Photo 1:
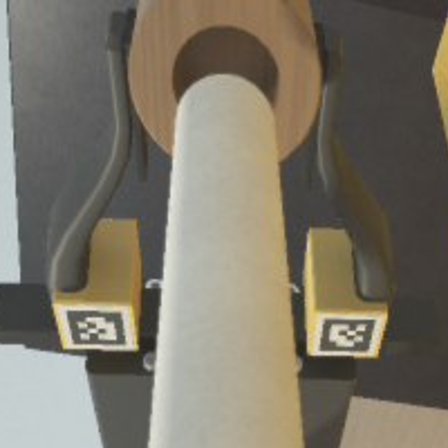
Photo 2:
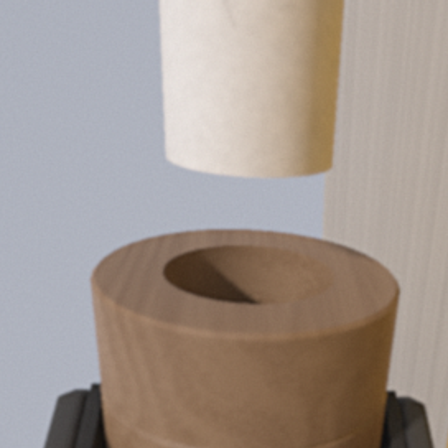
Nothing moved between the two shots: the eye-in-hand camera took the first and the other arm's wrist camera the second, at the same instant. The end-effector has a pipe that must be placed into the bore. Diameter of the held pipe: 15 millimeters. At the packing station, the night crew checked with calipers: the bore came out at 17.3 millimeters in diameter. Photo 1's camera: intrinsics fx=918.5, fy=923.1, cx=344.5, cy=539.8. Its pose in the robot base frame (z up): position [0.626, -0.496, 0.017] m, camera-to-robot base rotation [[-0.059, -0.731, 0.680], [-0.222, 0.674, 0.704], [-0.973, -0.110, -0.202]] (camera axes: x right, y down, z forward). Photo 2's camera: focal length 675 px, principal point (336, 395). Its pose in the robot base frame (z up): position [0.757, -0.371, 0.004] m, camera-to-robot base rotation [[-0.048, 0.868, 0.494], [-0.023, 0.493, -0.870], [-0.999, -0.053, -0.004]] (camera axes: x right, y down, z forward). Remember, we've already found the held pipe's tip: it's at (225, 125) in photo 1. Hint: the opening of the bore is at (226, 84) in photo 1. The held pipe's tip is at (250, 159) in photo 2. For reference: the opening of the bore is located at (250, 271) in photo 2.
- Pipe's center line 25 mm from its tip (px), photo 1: (226, 204)
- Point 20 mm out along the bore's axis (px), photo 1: (227, 139)
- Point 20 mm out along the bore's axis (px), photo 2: (254, 51)
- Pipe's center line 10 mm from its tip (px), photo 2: (252, 35)
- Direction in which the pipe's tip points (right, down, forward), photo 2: [-0.08, 0.87, 0.49]
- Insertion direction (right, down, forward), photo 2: [-0.08, 0.87, 0.49]
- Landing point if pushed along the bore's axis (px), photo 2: (248, 277)
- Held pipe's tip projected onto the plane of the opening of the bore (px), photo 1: (225, 95)

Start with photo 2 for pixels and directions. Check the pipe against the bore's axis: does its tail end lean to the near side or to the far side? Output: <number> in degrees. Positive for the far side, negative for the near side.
0

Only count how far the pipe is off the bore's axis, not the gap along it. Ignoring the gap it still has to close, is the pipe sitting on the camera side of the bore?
Yes

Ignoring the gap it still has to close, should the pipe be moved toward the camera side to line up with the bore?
No

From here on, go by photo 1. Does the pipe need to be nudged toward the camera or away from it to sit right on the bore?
Toward it

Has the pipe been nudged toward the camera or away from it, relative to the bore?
Away from it
